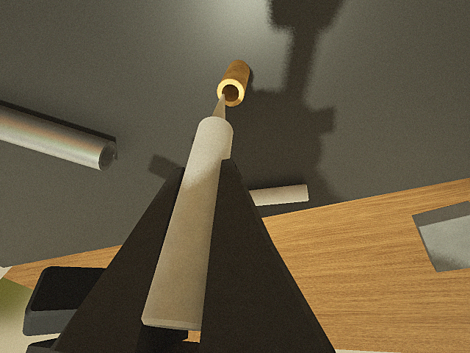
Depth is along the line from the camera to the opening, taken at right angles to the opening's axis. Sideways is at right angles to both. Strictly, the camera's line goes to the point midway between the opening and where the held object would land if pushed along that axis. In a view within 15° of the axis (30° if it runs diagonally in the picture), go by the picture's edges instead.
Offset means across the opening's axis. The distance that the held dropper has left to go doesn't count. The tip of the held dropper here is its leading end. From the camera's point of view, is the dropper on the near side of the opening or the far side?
The far side.

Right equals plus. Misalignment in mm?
-3.2 mm

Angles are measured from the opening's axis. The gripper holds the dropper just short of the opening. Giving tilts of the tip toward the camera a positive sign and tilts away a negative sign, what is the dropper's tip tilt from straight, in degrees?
+7°

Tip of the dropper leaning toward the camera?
Yes

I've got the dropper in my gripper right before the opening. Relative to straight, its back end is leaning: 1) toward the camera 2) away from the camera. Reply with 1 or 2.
2

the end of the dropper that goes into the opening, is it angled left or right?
left

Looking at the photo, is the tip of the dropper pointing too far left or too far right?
It's pointing too far left.

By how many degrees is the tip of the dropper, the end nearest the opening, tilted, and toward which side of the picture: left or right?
6° to the left
